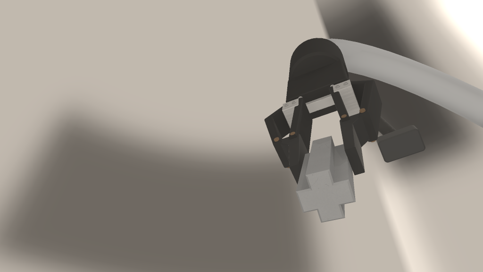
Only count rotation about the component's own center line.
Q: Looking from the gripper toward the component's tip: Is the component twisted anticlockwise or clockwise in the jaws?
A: anticlockwise
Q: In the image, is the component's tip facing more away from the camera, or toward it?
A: toward
